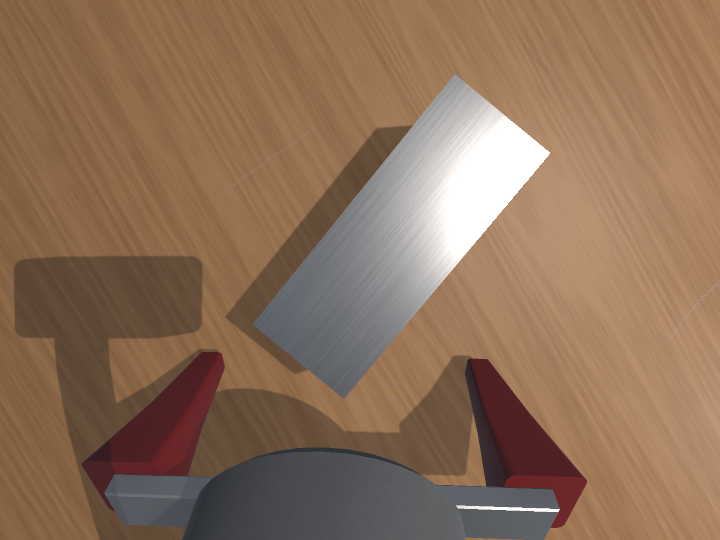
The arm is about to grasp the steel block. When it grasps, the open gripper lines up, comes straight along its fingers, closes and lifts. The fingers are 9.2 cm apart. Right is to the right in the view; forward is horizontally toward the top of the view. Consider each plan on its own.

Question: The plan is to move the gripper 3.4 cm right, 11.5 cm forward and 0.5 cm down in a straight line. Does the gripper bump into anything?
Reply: Yes.

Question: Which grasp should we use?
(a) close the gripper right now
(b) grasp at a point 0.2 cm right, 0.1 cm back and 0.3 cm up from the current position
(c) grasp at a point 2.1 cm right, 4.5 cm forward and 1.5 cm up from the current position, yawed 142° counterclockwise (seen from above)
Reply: (c)

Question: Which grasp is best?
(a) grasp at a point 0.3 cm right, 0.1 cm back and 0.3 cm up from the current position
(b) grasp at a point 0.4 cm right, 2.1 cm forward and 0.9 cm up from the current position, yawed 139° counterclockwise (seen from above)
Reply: (b)

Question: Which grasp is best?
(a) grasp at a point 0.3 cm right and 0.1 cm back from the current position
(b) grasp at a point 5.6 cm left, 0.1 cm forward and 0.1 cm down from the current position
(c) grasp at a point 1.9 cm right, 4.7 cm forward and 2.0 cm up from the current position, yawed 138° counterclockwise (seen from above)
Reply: (c)

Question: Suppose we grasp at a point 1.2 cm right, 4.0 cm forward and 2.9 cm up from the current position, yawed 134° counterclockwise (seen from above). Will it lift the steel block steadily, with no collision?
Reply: Yes.

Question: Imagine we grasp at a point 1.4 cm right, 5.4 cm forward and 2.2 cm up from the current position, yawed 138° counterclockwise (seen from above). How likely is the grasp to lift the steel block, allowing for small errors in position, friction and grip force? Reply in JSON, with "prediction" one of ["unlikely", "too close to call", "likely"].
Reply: {"prediction": "likely"}
